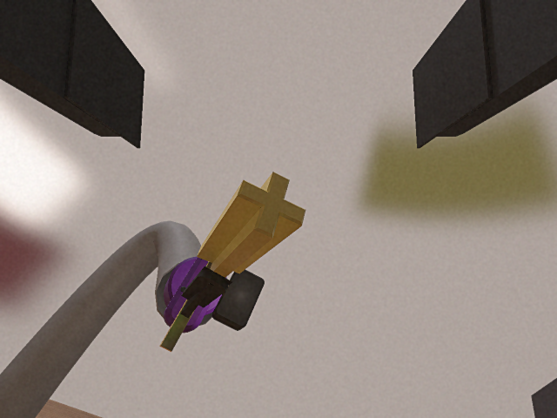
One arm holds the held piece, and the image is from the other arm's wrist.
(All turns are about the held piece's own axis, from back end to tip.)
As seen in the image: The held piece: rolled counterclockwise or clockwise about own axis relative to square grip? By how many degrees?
8° counterclockwise

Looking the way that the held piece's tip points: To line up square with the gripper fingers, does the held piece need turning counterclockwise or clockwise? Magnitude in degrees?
8° counterclockwise

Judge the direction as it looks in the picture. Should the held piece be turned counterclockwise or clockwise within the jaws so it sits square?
Clockwise
